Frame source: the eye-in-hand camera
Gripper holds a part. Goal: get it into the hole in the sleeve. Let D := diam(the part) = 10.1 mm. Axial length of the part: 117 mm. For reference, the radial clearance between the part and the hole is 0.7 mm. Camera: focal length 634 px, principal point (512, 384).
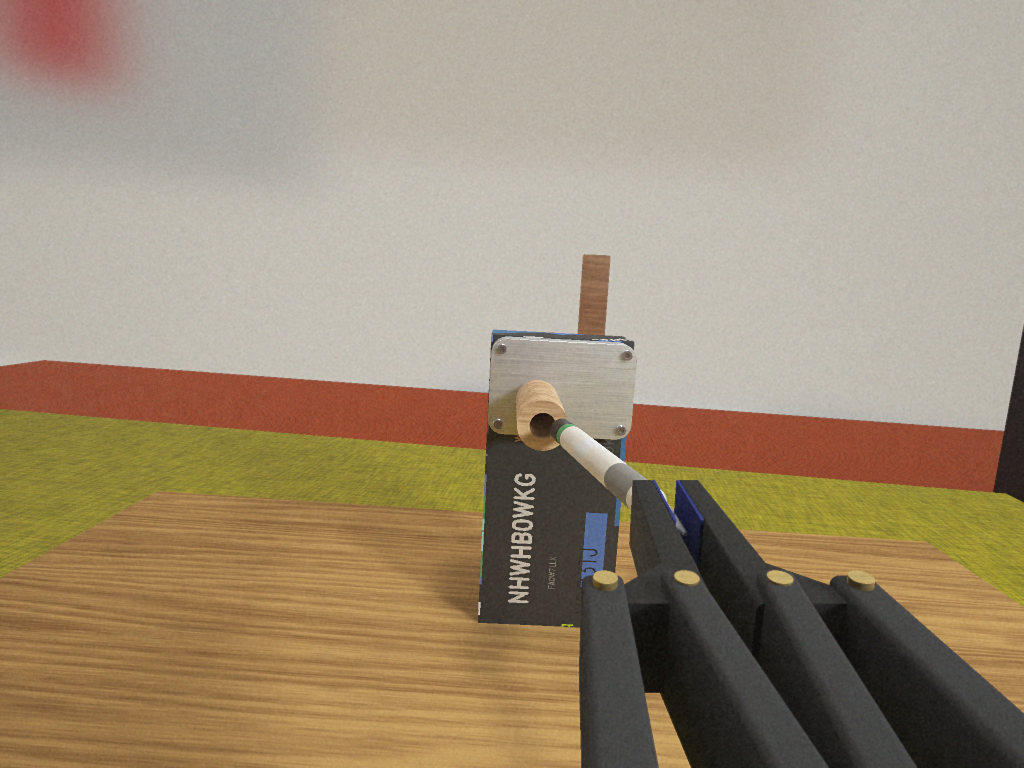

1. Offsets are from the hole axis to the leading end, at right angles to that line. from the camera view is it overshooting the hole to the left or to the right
to the right
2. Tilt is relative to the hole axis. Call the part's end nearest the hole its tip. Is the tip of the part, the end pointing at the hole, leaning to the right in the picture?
No
